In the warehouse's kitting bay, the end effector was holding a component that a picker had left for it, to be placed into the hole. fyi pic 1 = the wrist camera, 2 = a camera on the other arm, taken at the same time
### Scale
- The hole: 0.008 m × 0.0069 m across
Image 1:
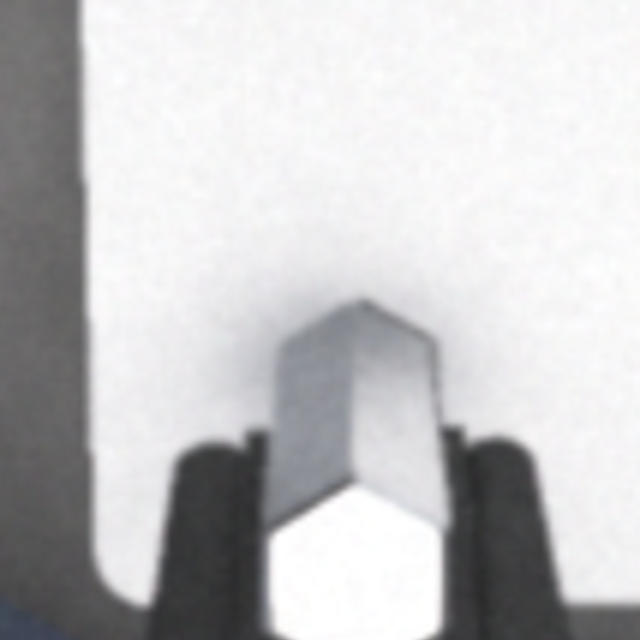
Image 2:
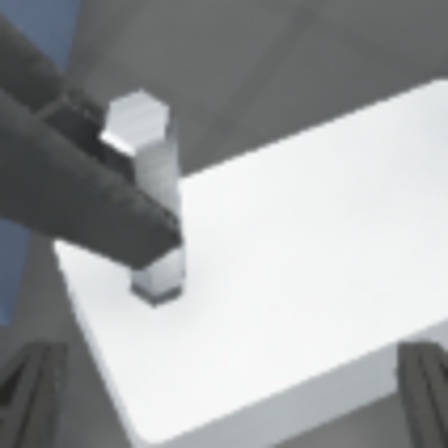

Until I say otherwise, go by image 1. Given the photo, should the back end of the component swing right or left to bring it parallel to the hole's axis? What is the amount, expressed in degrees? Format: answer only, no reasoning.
2° left
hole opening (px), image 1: (365, 383)
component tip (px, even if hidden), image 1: (352, 381)
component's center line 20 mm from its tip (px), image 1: (354, 484)
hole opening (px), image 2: (157, 280)
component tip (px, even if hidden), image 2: (158, 269)
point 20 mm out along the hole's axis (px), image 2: (146, 201)
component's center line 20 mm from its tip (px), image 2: (147, 193)
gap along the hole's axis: 2 mm
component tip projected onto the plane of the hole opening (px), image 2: (159, 276)
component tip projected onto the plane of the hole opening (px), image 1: (354, 373)
